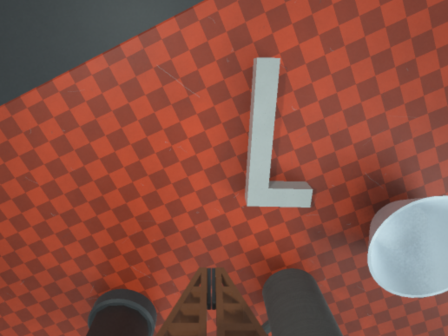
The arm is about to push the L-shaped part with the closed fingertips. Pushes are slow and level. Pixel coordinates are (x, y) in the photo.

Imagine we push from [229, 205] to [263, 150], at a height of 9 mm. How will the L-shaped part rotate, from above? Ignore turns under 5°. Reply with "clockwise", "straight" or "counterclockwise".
counterclockwise
